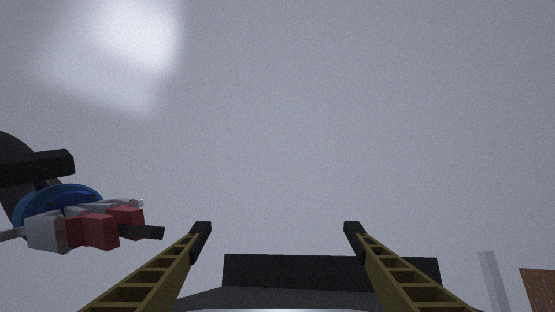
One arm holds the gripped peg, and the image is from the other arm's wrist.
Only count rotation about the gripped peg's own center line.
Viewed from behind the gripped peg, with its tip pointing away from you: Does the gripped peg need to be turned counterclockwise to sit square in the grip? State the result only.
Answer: no
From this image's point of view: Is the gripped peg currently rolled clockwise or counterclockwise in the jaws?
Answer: clockwise
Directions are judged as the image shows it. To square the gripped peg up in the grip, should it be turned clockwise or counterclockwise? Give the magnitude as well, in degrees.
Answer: counterclockwise, 24°
